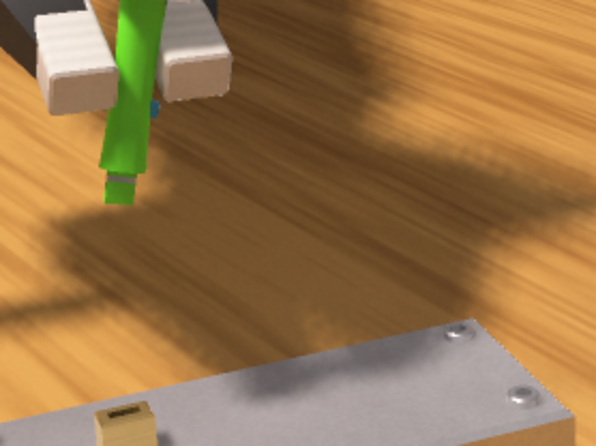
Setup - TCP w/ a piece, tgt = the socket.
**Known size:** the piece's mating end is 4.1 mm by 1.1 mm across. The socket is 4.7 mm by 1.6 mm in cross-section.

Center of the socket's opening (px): (124, 412)
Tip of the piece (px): (118, 203)
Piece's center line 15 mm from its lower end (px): (131, 97)
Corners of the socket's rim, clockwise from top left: (106, 413), (138, 406), (141, 411), (109, 418)
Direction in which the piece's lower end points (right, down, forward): [-0.13, 0.99, 0.04]
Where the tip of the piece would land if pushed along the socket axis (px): (133, 385)
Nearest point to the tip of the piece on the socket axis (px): (107, 226)
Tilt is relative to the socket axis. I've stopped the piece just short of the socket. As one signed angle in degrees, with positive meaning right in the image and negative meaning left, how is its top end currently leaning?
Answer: 12°
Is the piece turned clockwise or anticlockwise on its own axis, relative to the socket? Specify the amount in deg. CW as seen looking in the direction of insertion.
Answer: Hard to tell from this view: somewhere between 29° clockwise and 5° anticlockwise. I'd look again from closer, or from another side.
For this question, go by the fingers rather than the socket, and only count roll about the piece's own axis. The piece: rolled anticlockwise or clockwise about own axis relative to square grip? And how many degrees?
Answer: Can't tell exactly from this view: somewhere between 20° clockwise and 14° anticlockwise. A closer look or another angle would help.
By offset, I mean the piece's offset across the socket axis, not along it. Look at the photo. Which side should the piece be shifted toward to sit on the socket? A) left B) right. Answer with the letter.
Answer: A
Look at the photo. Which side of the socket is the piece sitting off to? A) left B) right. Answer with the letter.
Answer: B
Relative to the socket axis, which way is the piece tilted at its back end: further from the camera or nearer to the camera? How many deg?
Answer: Further, 14°
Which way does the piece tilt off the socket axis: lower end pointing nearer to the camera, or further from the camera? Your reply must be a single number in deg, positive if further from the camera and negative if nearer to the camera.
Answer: -14
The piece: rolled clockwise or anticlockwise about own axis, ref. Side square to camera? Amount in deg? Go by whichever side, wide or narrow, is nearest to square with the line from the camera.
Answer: Hard to tell from this view: probably between 2° clockwise and 32° anticlockwise. I'd look again from closer, or from another side.
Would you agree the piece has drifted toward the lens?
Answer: No
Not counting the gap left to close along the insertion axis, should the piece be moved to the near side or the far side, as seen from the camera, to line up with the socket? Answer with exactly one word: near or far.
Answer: near
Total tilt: 19°
